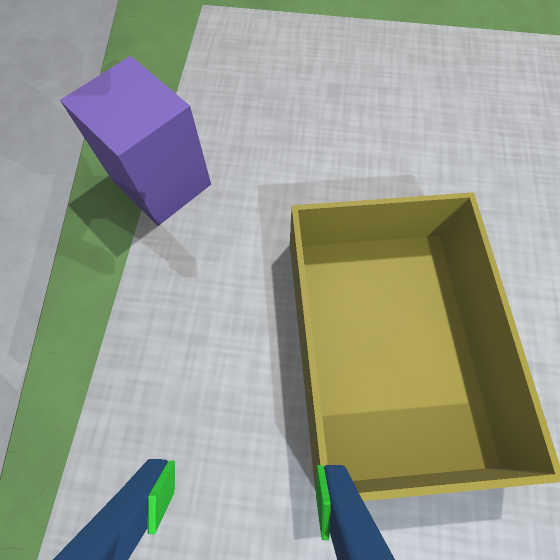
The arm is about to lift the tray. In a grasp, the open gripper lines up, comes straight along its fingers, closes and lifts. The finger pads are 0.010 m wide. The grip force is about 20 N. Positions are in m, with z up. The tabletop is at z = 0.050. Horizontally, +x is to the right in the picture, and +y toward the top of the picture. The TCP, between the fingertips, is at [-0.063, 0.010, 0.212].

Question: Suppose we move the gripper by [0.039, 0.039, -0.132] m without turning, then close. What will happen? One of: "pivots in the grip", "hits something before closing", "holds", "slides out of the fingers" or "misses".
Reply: holds

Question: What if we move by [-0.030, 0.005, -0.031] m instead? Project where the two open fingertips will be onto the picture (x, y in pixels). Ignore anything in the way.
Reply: [117, 455] and [230, 459]

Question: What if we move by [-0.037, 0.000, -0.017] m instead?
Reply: [80, 471] and [205, 475]

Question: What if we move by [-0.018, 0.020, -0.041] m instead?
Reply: [161, 413] and [263, 416]

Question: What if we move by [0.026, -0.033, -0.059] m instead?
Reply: [265, 551] and [370, 555]

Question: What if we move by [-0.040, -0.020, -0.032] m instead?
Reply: [81, 530] and [200, 534]

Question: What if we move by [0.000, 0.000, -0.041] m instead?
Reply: [200, 466] and [307, 470]
